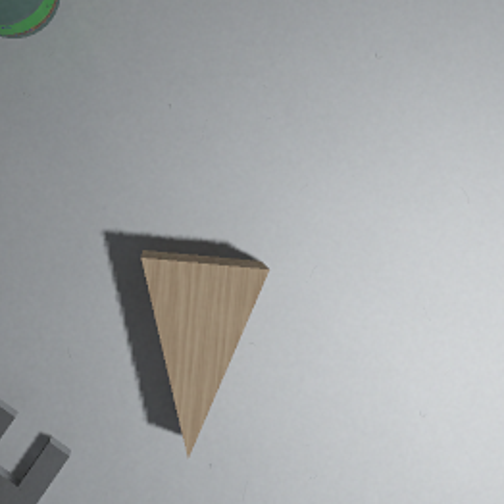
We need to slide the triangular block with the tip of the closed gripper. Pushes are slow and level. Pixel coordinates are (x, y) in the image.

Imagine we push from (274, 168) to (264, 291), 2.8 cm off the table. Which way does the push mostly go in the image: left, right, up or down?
down

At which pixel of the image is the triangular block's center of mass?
(198, 321)

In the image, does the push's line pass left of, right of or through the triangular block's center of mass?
Right of it

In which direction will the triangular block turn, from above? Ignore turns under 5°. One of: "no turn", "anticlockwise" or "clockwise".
clockwise
